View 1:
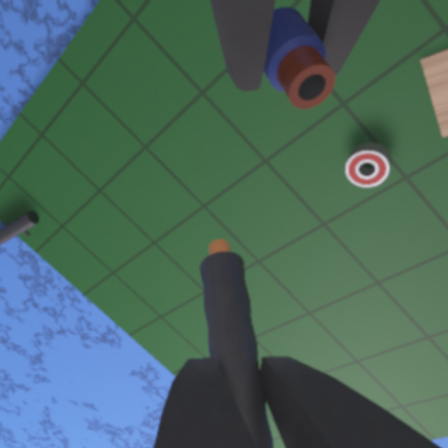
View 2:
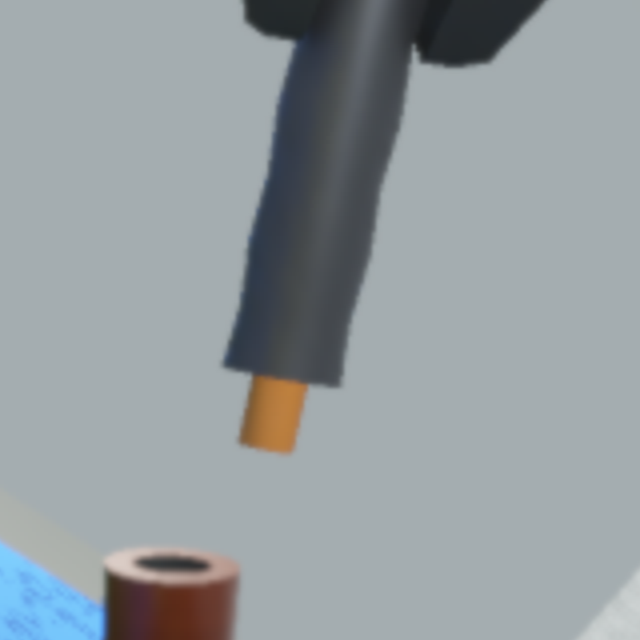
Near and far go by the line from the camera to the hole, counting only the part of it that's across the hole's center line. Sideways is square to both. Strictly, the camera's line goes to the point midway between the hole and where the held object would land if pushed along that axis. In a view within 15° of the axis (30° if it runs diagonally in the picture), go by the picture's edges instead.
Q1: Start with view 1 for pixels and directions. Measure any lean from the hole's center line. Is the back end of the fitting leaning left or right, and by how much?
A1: Left, 10°
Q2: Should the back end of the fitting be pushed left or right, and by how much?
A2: Right, 10°
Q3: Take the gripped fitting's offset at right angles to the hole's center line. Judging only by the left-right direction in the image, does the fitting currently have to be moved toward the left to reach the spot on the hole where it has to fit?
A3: No
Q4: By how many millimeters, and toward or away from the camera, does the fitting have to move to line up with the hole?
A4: 30.1 mm toward the camera.
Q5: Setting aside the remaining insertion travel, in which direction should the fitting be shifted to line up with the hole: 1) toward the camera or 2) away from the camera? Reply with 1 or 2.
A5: 1
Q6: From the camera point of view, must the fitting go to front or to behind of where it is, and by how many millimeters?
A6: To front, 30.1 mm
